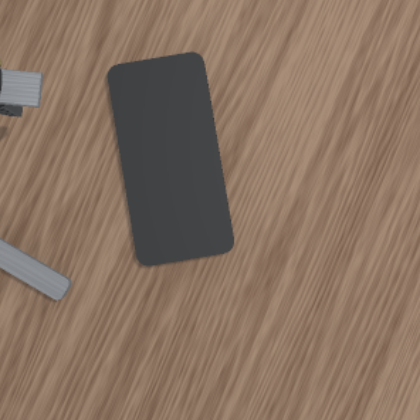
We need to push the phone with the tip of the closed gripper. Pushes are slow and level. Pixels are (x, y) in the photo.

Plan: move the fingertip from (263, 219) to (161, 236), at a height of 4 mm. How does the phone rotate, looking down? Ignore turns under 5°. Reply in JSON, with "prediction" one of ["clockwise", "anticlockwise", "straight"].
{"prediction": "clockwise"}
